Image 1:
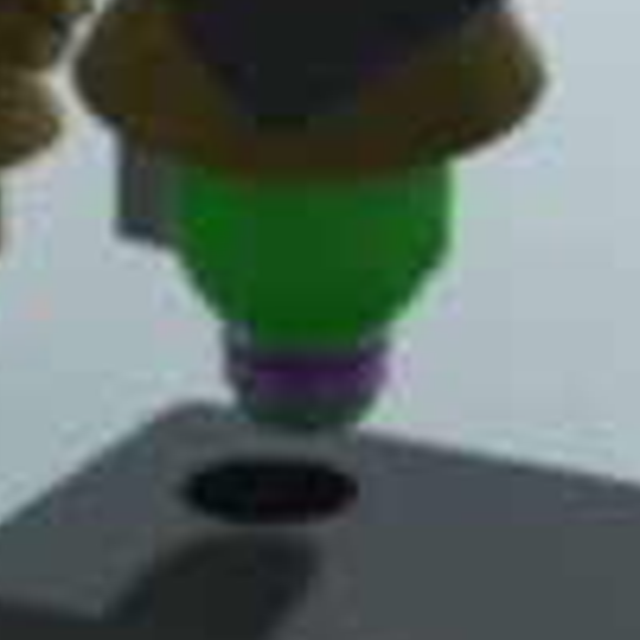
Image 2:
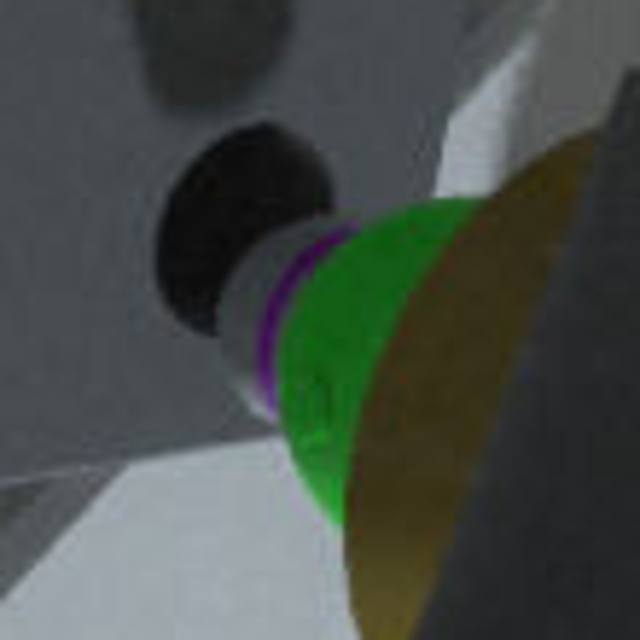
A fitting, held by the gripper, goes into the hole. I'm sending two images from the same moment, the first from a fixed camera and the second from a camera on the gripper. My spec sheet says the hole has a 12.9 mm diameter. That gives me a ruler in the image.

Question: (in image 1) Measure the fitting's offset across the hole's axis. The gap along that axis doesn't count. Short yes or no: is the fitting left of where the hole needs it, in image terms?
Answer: No
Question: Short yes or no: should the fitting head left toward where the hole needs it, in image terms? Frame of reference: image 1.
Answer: Yes
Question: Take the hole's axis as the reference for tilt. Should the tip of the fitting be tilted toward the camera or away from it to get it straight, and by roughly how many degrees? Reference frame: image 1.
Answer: Toward the camera, 8°
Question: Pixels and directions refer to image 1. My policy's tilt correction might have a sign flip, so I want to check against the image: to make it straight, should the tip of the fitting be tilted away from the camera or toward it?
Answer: The tip should be tilted toward the camera.
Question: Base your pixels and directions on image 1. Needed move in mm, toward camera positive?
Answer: 1.2 mm
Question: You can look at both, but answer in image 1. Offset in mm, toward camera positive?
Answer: -1.2 mm
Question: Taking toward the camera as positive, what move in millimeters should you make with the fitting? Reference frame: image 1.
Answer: 1.2 mm
